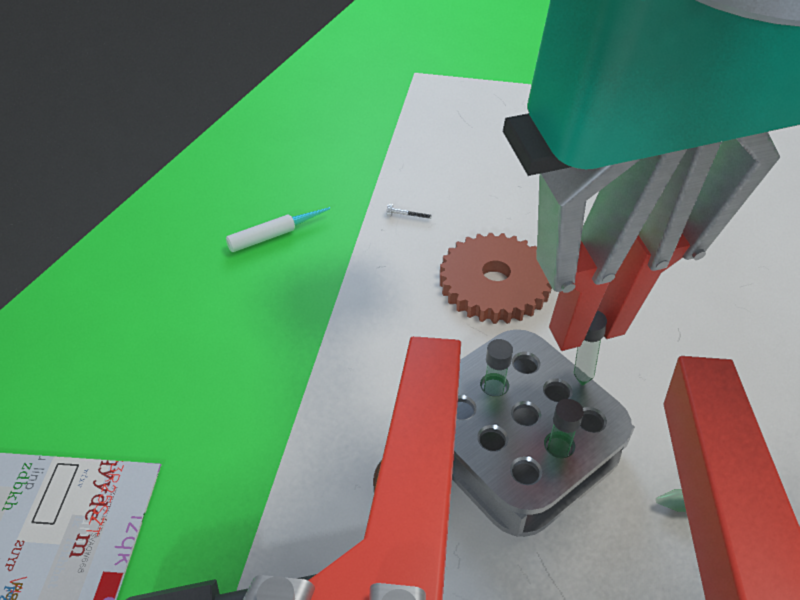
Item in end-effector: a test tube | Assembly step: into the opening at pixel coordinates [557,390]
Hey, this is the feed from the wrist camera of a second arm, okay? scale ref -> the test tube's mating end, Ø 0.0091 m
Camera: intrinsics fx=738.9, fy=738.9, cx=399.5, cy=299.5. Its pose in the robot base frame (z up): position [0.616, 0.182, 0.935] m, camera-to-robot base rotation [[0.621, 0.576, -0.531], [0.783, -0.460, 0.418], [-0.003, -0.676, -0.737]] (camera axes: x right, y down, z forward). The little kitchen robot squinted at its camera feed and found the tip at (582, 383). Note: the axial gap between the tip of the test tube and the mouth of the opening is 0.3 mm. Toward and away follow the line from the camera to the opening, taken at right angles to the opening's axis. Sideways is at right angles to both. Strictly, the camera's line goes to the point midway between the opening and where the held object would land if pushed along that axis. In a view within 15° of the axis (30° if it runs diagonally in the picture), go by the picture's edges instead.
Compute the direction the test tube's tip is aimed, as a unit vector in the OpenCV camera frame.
[0.10, 0.65, 0.76]

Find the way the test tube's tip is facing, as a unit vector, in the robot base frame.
[0.03, 0.09, -1.00]

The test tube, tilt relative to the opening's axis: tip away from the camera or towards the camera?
away

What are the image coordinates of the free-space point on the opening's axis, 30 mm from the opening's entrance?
(568, 347)

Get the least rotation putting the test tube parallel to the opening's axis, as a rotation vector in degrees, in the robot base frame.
[-5, 2, 0]

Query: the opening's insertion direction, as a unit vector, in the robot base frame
[0.00, 0.00, -1.00]

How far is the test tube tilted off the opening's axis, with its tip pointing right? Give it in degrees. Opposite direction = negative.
4

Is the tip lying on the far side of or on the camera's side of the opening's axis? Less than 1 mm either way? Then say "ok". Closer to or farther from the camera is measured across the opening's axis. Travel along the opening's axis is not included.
far side

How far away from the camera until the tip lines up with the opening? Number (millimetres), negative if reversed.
-7.5

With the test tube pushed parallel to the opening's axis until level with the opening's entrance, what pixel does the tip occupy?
(582, 383)

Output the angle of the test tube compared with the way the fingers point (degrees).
9°

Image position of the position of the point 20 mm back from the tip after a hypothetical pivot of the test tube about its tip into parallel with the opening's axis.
(591, 355)

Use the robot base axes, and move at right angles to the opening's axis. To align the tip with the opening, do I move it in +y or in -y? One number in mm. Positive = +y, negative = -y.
-11.2
